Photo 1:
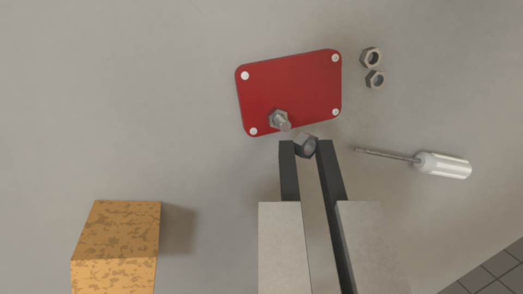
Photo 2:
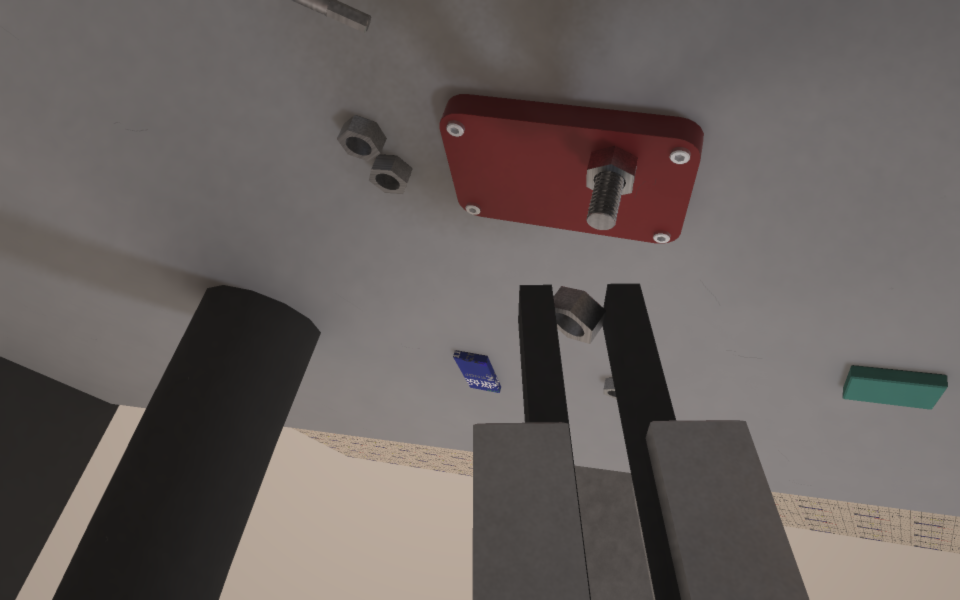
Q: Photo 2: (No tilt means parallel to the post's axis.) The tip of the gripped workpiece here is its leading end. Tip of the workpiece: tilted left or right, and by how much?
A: Right by 20°
